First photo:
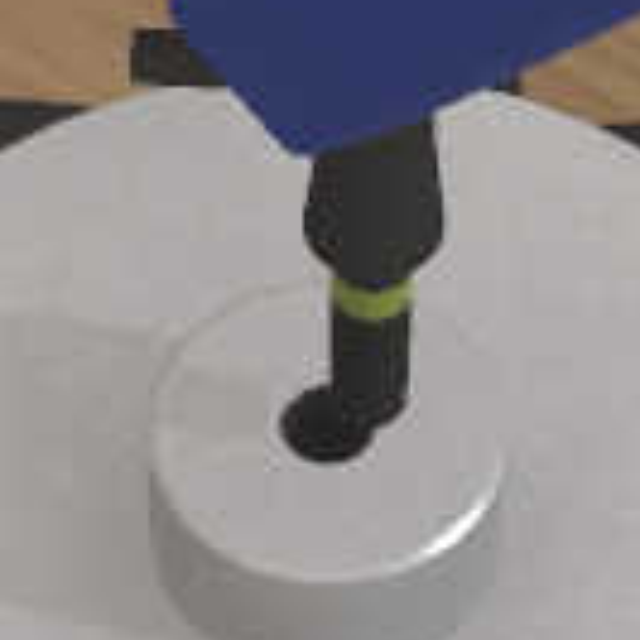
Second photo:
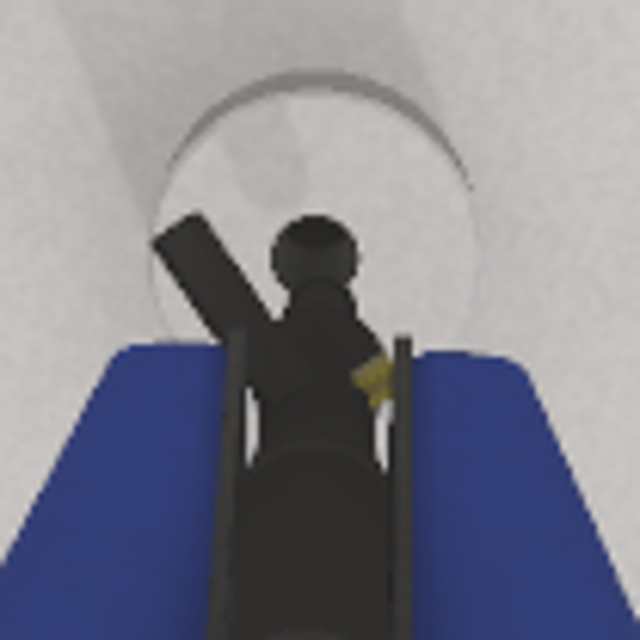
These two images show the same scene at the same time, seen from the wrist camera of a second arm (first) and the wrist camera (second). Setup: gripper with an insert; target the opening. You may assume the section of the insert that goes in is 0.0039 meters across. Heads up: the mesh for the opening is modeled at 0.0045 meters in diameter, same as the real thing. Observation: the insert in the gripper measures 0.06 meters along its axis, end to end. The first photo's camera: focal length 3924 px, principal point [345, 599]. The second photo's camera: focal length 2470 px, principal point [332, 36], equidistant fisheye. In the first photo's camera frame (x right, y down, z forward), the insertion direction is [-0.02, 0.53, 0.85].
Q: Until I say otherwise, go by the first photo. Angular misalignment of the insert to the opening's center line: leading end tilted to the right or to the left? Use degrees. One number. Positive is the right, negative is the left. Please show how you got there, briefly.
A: Leading end at [367, 398]
10 mm back along its center line: [371, 278]
If it were straight, that would be at [372, 278]
The difference has a component of 0.4 px to the left
At about 20.91 px/mm, that's 0.4 / 20.91 = 0.0 mm
Its rear end leans asin(0.0 / 10) = 0° that way
Answer: 0

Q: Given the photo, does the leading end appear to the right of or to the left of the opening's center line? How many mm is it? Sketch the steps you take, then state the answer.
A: Leading end at [367, 398], opening at [327, 424]
Gap along the axis ≈ 3.8 mm
Pushed straight in, it lands at [366, 441]
Its miss has a component of 39.0 px to the right
Scale that way ≈ 19.65 px/mm
Offset = 39.0 / 19.65 = 2.0 mm
Answer: right, 2.0 mm

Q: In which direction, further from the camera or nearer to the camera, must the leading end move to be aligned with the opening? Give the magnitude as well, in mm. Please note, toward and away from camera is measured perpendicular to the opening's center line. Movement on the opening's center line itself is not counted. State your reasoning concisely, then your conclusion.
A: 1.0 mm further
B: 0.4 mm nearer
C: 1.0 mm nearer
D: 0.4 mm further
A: Leading end at [367, 398], opening at [327, 424]
Gap along the axis ≈ 3.8 mm
Pushed straight in, it lands at [366, 441]
Its miss has a component of 15.8 px nearer to the camera
Scale that way ≈ 16.24 px/mm
Offset = 15.8 / 16.24 = 1.0 mm
Answer: A
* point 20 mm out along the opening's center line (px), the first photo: [333, 181]
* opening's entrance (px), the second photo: [314, 258]
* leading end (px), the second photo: [321, 311]
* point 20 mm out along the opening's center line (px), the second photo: [310, 338]
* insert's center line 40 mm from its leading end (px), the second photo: [313, 531]
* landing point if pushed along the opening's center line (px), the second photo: [321, 297]
